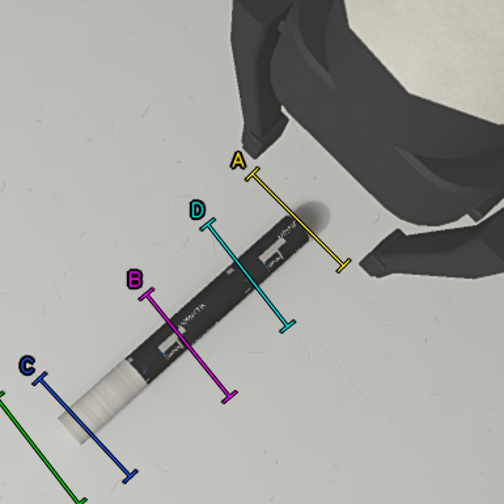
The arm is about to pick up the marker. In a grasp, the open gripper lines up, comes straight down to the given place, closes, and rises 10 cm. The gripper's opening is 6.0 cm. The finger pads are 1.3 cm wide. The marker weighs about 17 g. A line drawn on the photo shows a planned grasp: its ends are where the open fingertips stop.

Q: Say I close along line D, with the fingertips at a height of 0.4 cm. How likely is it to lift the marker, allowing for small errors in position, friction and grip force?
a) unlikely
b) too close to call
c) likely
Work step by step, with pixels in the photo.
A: Open fingertips: (207, 224) and (287, 326)
Way in: clear.
The fingers overlap it by 1.2 cm from their tips.
Width at the pads: 1.6 cm
Once gripped, the pads press on it head-on.
Weight: about 17 g
Center of mass: (184, 328), 3.9 cm horizontally from the middle of where it's gripped
The pads can hold that.
Answer: c
